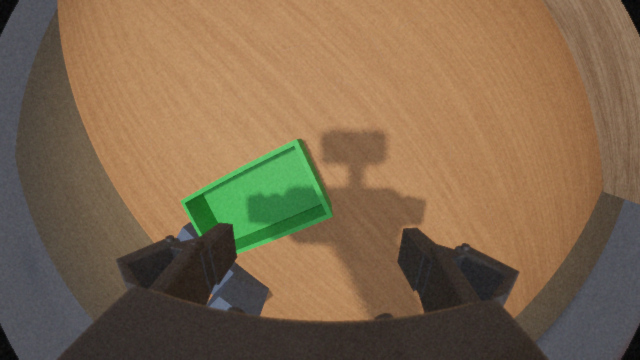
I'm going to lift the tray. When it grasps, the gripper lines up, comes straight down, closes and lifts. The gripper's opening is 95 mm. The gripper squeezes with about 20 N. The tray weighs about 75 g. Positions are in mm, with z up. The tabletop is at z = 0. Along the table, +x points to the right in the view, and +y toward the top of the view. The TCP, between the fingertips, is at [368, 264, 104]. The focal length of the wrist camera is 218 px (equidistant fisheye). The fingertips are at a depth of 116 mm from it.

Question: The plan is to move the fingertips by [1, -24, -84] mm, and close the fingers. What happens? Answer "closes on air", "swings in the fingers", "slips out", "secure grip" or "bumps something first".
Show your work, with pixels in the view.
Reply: Open fingertips: [270, 224] and [369, 226]
Their height above the table: 20 mm
Way in: a finger hits the tray at [266, 238].
Answer: bumps something first

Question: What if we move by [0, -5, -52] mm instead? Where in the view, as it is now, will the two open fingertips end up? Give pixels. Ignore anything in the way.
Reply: [259, 218] and [378, 221]

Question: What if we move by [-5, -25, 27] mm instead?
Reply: [218, 302] and [398, 310]

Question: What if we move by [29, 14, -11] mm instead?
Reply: [284, 214] and [438, 214]
